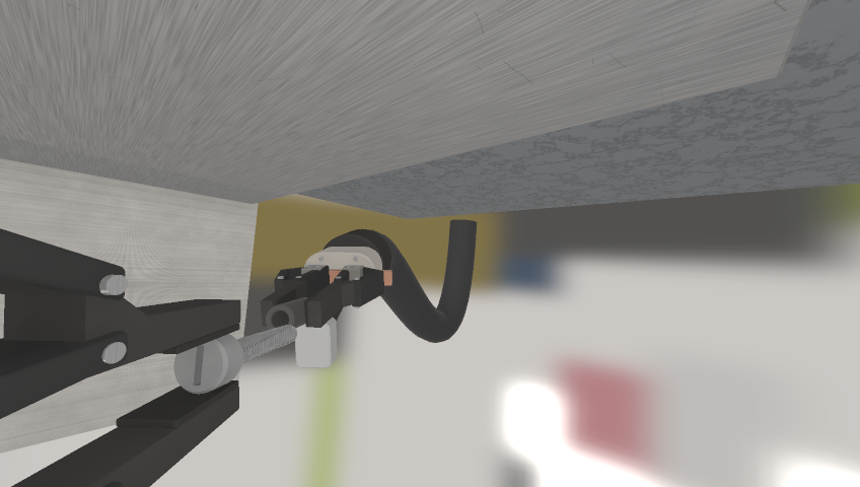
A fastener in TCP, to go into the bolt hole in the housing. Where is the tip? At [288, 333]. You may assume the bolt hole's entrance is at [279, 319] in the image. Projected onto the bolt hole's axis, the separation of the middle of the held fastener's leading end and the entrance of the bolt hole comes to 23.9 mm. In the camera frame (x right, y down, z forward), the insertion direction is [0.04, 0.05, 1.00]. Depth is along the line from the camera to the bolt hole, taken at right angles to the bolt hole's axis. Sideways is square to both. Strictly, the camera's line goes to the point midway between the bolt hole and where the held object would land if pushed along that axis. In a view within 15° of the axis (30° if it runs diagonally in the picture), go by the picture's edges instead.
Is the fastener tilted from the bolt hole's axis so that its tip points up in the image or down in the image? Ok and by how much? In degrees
down, 4 degrees
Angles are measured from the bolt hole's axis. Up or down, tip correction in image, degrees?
Up 4°
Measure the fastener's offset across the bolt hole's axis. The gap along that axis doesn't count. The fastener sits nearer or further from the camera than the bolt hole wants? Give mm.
Nearer, 16 mm.
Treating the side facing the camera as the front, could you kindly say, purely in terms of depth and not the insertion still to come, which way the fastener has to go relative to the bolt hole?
Toward the back
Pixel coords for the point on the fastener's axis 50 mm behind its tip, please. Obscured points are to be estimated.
[221, 357]
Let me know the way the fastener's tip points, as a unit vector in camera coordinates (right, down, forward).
[0.04, 0.12, 0.99]
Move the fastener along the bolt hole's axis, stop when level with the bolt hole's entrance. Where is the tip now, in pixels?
[308, 324]
